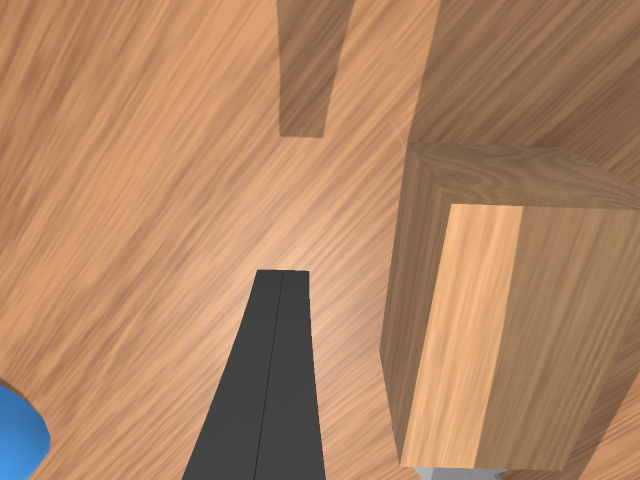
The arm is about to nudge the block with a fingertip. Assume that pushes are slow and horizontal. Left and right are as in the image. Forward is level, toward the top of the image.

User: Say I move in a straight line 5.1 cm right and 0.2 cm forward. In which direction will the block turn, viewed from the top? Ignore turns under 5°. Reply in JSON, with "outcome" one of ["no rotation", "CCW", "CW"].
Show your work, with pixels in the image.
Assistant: The push goes from [283, 278] to [476, 272].
In the image, it goes mostly right.
The center of mass is at [483, 303]. Projected to the push's height, it's at [499, 332].
The push's line passes above the center of mass.
Pushing right, above the center of mass, turns it clockwise.
Answer: {"outcome": "CW"}

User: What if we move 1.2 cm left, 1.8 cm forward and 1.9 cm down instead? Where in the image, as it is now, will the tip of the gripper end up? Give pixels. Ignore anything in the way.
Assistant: [245, 188]
